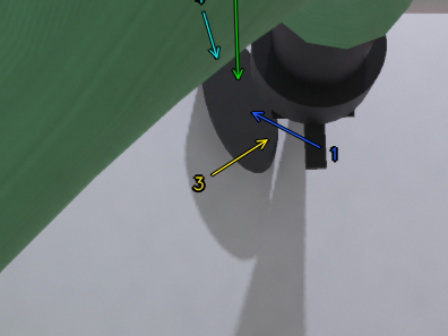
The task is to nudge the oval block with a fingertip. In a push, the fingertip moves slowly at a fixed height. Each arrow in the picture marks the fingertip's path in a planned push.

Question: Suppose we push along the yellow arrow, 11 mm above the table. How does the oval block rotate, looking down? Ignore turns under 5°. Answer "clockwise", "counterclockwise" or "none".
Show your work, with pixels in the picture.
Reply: The push goes from [212, 174] to [266, 140].
In the picture, it goes mostly right.
The center of mass is at [238, 102].
The push's line passes below the center of mass.
Pushing right, below the center of mass, turns it counterclockwise.
Answer: counterclockwise
